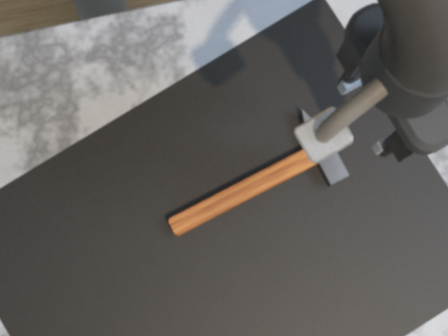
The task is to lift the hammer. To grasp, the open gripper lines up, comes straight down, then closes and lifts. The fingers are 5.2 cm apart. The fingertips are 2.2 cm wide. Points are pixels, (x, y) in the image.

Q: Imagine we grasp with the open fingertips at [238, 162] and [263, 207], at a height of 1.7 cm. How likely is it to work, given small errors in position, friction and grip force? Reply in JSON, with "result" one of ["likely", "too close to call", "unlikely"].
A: {"result": "too close to call"}
